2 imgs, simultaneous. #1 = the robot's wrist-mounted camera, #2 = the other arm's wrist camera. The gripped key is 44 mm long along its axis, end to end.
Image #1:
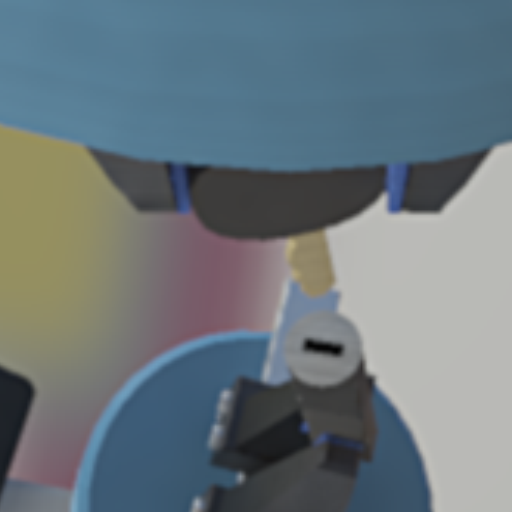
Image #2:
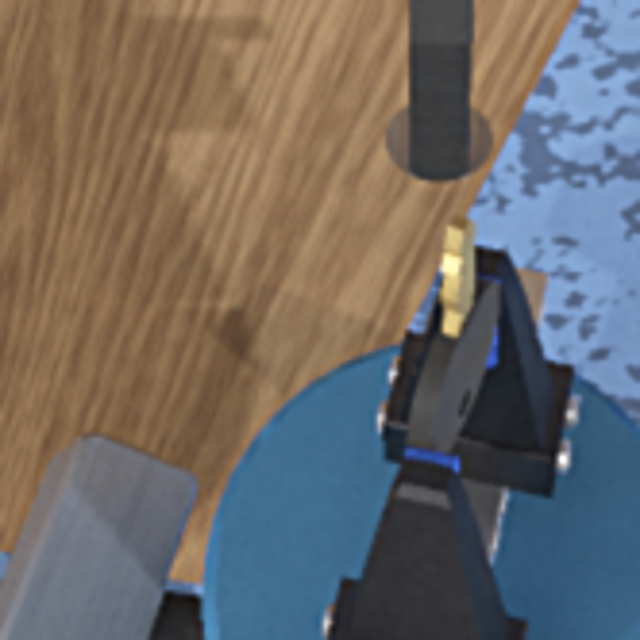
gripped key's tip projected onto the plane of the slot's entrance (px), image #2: (461, 138)
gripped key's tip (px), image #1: (316, 290)
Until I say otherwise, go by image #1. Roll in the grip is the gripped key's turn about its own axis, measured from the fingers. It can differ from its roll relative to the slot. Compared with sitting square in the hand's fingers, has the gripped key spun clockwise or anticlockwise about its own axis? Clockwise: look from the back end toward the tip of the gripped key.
anticlockwise
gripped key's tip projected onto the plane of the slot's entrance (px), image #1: (326, 332)
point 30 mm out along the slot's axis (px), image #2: (436, 291)
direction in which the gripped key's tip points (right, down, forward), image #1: [0.13, 0.50, 0.86]
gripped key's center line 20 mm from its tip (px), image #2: (456, 318)
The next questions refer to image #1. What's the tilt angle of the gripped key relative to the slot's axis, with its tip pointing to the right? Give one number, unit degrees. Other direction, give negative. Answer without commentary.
0
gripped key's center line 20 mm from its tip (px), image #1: (300, 226)
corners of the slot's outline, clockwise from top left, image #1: (304, 337), (344, 344), (342, 357), (301, 351)
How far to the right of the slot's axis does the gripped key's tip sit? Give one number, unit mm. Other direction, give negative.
1
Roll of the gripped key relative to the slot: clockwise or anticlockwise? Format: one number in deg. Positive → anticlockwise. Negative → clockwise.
23
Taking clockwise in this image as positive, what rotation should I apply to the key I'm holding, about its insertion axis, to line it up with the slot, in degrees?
+23°
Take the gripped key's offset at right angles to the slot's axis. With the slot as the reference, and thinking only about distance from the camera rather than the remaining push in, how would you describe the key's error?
Further from the camera than the target
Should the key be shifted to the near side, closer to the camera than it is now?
Yes
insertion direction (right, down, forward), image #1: [0.13, 0.49, 0.86]
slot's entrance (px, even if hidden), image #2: (439, 138)
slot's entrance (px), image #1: (323, 347)
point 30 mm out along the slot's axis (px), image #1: (301, 263)
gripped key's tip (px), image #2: (458, 222)
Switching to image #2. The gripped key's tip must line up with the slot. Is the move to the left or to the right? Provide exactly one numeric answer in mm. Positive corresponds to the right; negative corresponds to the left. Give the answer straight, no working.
-2
